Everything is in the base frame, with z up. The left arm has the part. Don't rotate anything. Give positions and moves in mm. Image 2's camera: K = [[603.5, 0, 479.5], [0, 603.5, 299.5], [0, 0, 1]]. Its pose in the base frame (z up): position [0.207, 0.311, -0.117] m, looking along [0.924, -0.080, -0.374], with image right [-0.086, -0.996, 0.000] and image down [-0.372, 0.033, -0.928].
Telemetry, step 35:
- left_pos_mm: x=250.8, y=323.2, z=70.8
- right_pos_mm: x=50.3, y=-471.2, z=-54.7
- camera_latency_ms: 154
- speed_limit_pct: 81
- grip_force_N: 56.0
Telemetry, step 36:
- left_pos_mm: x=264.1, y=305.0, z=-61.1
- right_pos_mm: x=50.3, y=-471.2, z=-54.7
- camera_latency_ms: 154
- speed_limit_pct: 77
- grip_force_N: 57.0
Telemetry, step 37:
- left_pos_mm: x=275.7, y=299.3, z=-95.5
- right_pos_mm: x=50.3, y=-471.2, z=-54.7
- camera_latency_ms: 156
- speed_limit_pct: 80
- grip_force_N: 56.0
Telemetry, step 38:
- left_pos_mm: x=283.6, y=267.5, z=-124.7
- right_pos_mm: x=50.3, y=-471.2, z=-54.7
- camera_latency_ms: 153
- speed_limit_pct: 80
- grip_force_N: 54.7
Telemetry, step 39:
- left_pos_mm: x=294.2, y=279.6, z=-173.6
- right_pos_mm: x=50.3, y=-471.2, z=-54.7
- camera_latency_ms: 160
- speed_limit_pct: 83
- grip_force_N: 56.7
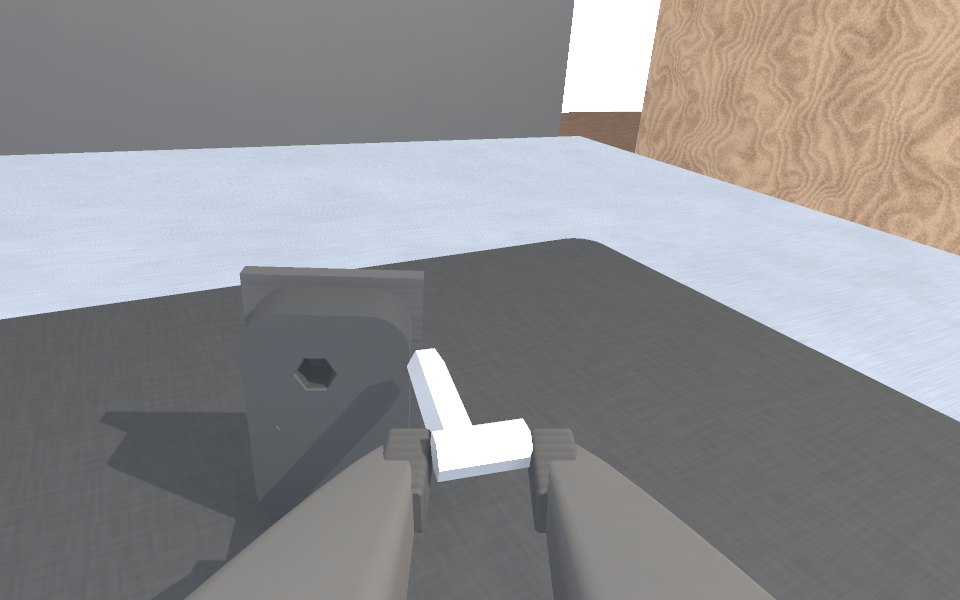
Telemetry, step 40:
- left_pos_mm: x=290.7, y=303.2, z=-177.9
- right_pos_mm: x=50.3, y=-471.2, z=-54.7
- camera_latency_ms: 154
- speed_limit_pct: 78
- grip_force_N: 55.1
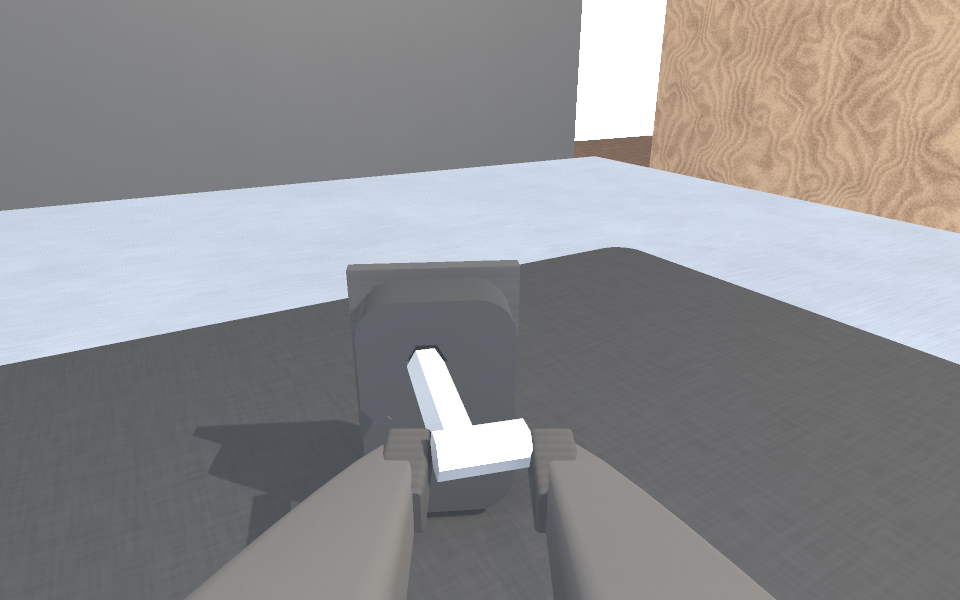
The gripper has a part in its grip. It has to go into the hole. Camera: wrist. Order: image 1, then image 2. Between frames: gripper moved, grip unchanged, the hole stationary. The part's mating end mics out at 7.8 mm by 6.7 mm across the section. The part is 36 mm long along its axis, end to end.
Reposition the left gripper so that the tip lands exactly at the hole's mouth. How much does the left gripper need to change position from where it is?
x=8.5, y=-0.2, z=-4.1
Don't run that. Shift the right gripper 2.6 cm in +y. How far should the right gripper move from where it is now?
x=0.0, y=26.0, z=0.0
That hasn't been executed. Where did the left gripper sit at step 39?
x=294.2, y=279.6, z=-173.6
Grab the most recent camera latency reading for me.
154 ms
